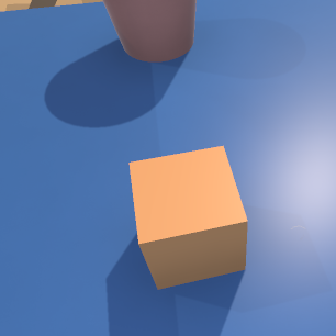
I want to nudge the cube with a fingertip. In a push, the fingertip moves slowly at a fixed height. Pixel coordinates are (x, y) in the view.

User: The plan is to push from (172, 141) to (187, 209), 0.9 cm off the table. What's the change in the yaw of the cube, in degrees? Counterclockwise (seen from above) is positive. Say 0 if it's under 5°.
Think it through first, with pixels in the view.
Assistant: In the view, it goes mostly down.
The center of mass is at (190, 218). Projected to the push's height, it's at (192, 232).
The push's line passes through the center of mass.
Pushing down, through the center of mass, slides it with almost no turn.
Answer: 0
